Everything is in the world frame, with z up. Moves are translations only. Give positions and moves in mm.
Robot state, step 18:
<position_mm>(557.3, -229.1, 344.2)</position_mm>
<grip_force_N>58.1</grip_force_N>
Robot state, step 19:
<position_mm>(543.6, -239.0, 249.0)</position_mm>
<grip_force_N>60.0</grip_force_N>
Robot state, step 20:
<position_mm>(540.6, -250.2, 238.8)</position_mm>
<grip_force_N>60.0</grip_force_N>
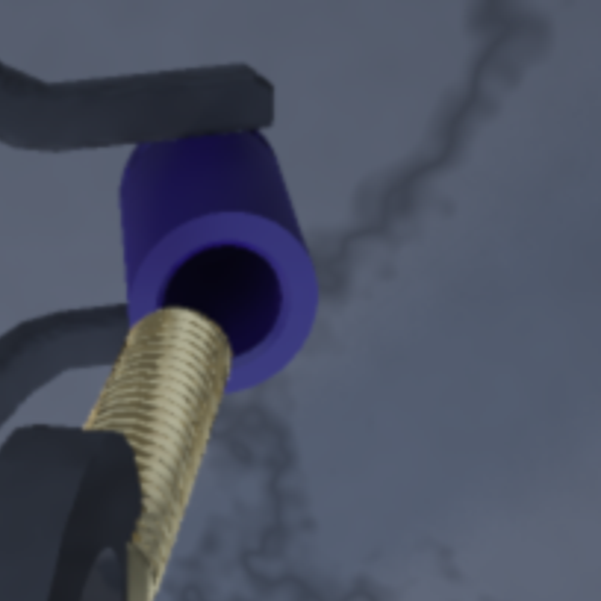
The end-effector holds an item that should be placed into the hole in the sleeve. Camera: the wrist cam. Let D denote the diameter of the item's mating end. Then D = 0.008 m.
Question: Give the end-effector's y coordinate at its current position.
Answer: -250.2
